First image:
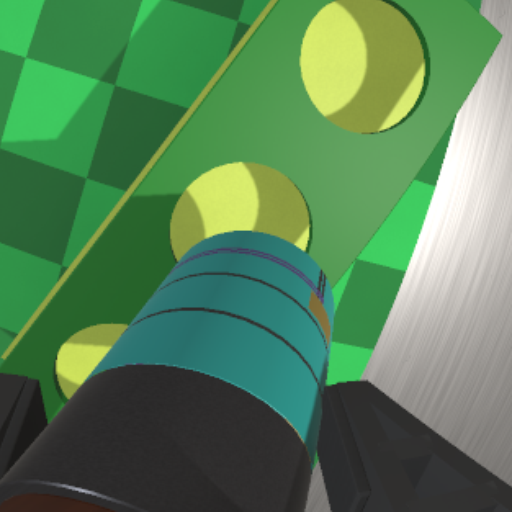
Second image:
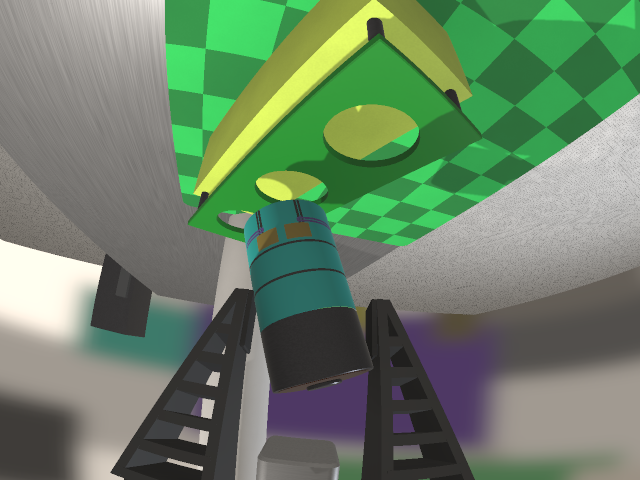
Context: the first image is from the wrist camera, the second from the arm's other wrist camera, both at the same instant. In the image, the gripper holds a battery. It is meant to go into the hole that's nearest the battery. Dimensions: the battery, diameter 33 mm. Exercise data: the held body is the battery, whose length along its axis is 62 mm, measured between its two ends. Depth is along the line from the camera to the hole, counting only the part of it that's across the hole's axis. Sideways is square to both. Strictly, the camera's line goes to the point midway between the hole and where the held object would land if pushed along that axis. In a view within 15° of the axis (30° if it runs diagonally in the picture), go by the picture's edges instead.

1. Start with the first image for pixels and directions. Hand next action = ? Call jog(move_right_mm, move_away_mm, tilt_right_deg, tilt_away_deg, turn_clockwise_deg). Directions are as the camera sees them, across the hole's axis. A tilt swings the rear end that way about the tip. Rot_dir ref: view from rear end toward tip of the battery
jog(3.8, -8.7, 20, -3, 0)
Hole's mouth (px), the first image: (242, 234)
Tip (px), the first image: (249, 306)
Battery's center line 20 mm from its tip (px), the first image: (223, 368)
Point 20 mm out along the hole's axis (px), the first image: (253, 259)
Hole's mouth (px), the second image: (291, 191)
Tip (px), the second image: (285, 225)
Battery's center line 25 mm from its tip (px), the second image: (298, 283)
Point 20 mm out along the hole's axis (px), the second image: (286, 232)
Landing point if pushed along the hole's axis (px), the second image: (291, 180)
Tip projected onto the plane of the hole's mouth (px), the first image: (238, 272)
